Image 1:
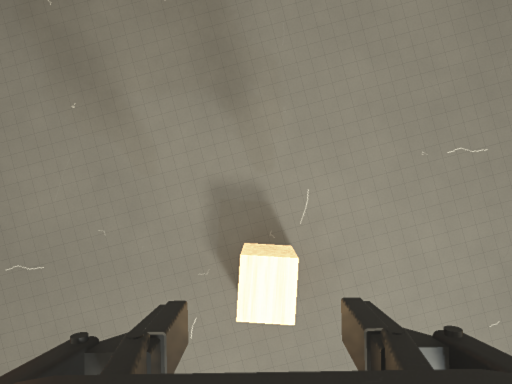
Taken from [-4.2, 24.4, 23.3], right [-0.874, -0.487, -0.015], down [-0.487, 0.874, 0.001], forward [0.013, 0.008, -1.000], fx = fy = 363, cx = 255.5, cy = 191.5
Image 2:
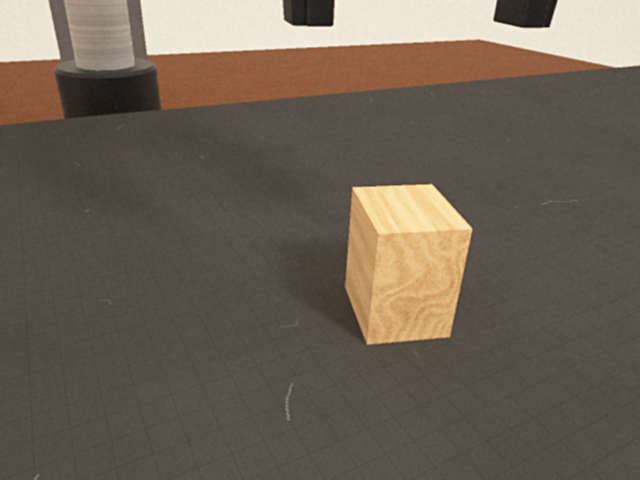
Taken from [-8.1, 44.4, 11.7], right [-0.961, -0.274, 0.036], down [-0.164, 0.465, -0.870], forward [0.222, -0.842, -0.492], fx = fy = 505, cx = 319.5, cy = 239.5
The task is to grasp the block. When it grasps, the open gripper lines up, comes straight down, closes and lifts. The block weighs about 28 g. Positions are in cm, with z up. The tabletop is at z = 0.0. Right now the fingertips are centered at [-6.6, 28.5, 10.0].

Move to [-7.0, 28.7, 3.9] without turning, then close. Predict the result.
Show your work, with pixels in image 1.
Open fingertips: [216, 288] and [320, 286]
Their height above the table: 3.9 cm
Way in: clear.
The fingers overlap it by 0.5 cm from their tips.
Width at the pads: 3.1 cm
Once gripped, the pads press on it head-on.
Weight: about 28 g
Center of mass: [266, 279], 0.0 cm horizontally from the middle of where it's gripped
The pads can hold that.
Answer: It's held firmly, and lifts cleanly.

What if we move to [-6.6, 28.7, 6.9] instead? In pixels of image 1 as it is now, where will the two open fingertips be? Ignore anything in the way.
[199, 303] and [323, 300]

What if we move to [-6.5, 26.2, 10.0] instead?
[216, 268] and [369, 265]

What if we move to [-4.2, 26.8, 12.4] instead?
[132, 263] and [317, 259]

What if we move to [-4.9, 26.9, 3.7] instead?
[197, 240] and [301, 238]

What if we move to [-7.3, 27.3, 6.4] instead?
[230, 280] and [350, 277]

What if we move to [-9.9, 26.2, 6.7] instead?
[290, 288] and [413, 285]

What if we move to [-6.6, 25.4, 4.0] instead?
[239, 231] and [344, 229]

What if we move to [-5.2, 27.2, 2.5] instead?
[205, 243] and [302, 241]
